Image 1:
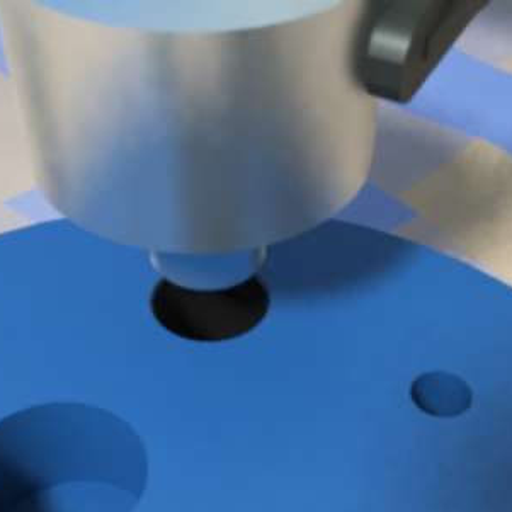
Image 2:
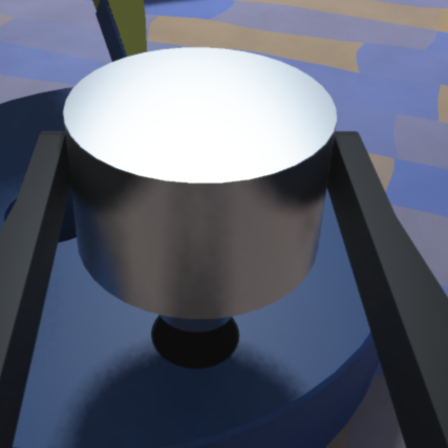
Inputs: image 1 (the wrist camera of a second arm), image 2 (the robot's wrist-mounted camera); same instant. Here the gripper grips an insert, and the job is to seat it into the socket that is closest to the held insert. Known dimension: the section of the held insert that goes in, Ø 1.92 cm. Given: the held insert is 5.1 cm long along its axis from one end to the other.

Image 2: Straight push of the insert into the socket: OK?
Yes. It's lined up and straight, so slide it straight in.

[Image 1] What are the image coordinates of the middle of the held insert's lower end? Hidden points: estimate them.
(208, 252)

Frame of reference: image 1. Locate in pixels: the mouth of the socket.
(210, 299)

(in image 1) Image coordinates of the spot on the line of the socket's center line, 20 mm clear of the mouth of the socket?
(205, 205)

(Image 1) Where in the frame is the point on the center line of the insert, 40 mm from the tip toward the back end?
(196, 18)

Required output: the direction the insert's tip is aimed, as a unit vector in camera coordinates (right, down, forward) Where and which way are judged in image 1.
[-0.03, 0.65, 0.76]

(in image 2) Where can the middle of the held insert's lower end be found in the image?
(195, 301)

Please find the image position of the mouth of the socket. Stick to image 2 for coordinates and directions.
(195, 333)

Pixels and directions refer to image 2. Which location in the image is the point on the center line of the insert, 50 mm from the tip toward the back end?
(199, 109)

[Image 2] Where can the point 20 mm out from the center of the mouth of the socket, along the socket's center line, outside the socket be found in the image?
(196, 270)

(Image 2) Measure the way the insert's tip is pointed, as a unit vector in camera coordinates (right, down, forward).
[0.00, 0.84, 0.55]

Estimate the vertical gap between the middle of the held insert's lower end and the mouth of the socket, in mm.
10.3 mm

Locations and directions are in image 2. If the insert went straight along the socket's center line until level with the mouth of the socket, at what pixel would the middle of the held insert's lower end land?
(195, 333)

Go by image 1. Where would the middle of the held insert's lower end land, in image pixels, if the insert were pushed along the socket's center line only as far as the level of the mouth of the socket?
(210, 299)
